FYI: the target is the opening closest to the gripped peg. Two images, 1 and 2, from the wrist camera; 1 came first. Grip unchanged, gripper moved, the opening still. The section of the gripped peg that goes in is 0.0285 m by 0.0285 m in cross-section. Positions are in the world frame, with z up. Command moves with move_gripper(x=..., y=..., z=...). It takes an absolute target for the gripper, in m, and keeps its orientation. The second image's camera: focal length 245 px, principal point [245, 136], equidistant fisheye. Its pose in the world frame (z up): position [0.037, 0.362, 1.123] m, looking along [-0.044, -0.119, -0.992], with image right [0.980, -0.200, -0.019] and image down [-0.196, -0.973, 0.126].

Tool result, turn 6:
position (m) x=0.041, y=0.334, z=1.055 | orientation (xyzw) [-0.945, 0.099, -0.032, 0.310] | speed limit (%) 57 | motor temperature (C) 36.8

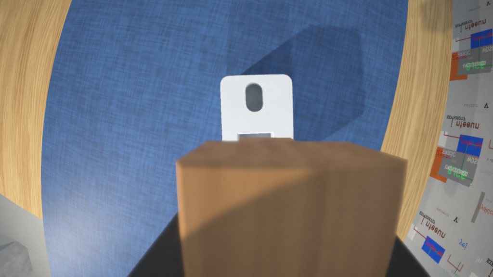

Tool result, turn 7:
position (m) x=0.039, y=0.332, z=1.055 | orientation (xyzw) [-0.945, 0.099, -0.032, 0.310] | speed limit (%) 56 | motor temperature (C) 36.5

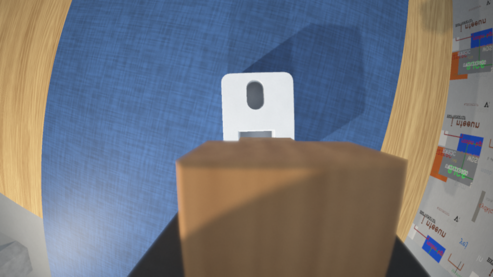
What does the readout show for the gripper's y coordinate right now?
0.332 m
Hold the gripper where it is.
move_gripper(x=0.039, y=0.332, z=1.055)
